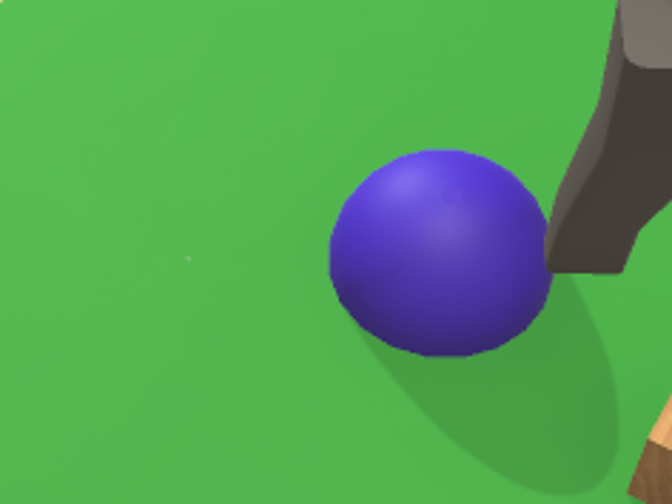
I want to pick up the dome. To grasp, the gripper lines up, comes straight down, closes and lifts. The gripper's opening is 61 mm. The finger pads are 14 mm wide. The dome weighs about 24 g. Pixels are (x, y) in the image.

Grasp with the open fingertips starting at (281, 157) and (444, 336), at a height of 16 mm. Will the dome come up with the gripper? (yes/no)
no
